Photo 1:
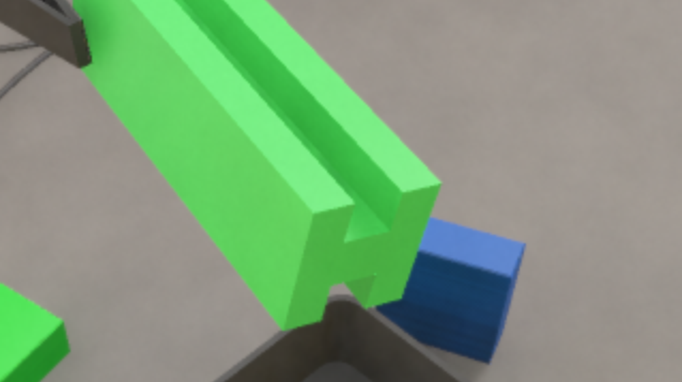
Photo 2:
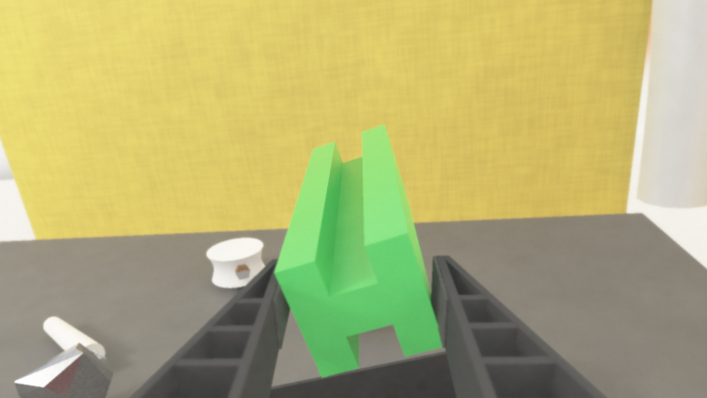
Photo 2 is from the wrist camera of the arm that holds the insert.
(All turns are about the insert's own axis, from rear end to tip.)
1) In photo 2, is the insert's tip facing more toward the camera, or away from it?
away
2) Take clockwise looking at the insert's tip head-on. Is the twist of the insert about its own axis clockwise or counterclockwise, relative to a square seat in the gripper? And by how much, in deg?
clockwise, 17°
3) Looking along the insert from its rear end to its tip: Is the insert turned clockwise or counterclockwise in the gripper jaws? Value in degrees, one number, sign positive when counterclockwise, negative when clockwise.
17
